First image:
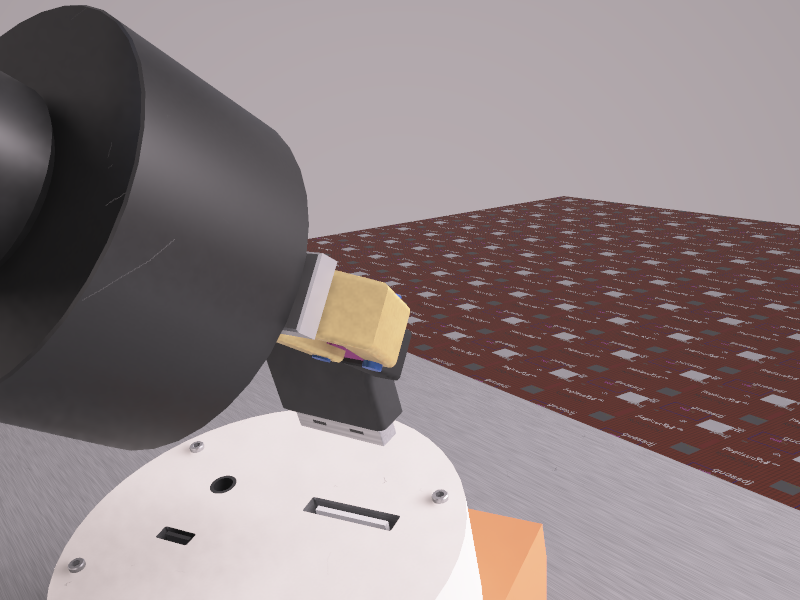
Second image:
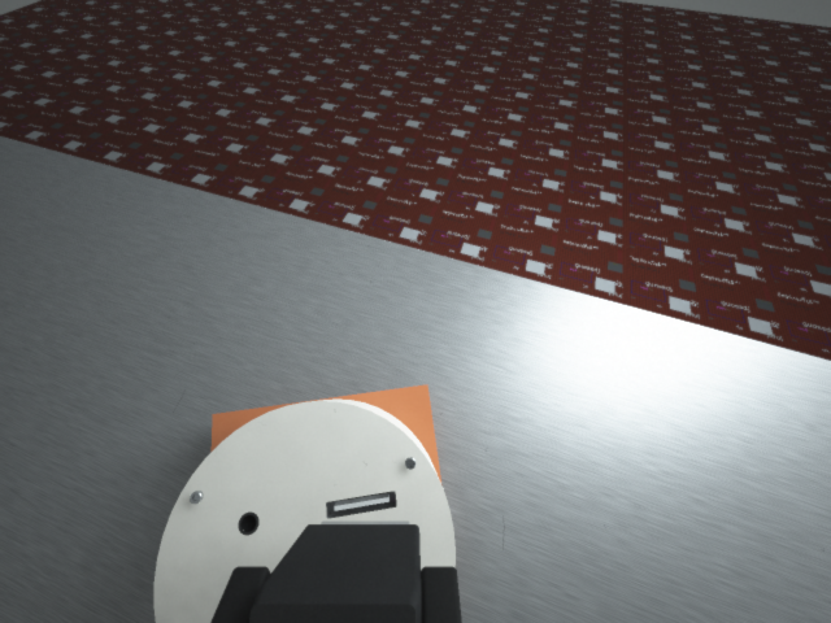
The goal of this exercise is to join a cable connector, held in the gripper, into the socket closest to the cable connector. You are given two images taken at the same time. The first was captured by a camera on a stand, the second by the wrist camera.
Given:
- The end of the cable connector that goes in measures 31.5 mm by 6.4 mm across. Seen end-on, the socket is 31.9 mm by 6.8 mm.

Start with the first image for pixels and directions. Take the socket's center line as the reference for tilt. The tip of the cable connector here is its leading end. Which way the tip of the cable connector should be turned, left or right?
It should be turned to the left.
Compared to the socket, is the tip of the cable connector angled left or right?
Right.
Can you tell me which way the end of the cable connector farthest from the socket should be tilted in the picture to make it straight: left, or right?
Right
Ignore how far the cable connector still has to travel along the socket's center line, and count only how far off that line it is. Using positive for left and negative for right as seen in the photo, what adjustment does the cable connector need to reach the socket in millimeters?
+5.2 mm
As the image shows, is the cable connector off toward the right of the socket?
Yes
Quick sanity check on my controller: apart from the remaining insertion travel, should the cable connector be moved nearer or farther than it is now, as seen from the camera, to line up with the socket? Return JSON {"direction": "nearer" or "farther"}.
{"direction": "farther"}
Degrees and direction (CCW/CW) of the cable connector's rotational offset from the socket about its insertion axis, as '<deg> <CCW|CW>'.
8 CW
